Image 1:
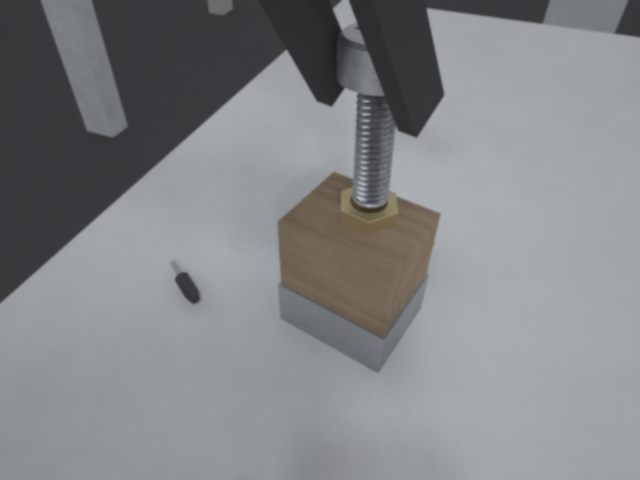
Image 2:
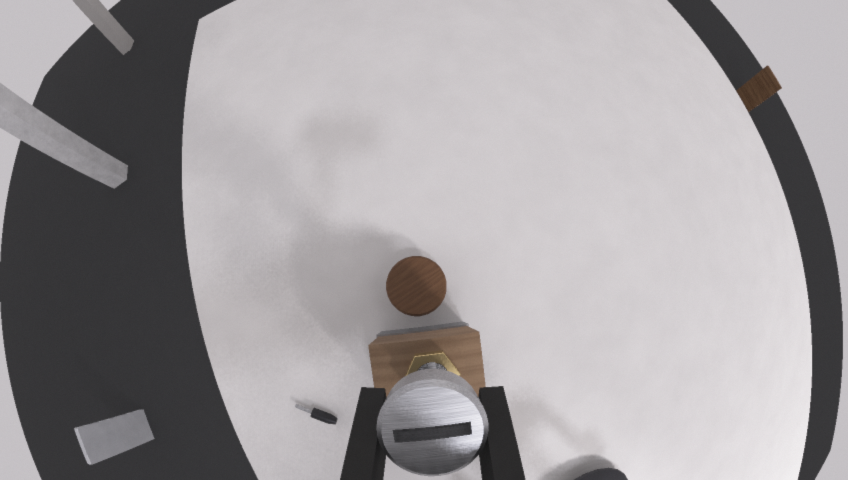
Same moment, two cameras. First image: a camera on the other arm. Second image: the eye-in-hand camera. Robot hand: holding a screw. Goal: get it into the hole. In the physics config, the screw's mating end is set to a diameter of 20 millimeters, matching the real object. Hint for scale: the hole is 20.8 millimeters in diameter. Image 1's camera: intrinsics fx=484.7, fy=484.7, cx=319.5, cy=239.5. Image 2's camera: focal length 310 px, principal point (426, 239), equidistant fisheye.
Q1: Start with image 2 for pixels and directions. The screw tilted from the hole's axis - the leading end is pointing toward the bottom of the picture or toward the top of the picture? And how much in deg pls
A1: Down, 1 degree
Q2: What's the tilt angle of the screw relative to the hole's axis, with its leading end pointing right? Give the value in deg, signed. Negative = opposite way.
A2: 2
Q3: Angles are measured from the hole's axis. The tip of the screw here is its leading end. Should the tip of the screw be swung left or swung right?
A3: It should be swung left.
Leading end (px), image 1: (370, 197)
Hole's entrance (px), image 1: (368, 201)
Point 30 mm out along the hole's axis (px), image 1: (373, 154)
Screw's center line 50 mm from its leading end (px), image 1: (376, 112)
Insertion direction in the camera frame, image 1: [-0.01, 0.73, 0.68]
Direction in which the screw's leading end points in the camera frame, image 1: [0.01, 0.76, 0.65]
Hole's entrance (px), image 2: (432, 378)
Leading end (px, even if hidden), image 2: (432, 377)
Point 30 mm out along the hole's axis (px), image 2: (434, 392)
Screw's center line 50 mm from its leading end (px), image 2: (432, 401)
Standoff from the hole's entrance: 1.8 mm
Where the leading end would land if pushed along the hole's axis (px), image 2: (432, 376)
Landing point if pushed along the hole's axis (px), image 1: (369, 200)
